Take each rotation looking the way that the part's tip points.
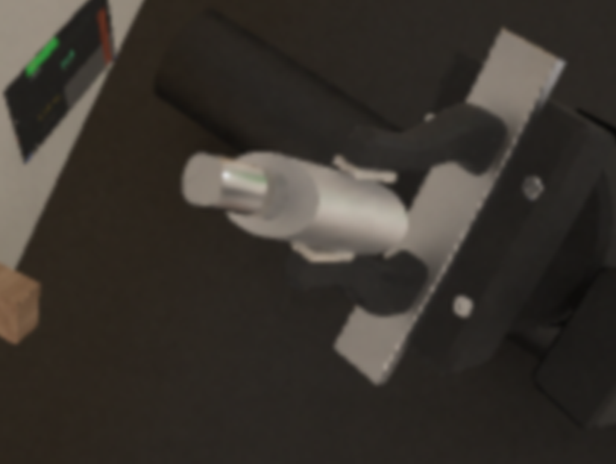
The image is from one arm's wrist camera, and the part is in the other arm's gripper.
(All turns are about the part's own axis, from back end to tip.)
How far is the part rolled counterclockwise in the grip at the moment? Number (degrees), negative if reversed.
-20
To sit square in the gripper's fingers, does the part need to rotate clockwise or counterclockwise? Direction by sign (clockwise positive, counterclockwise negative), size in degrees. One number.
-20
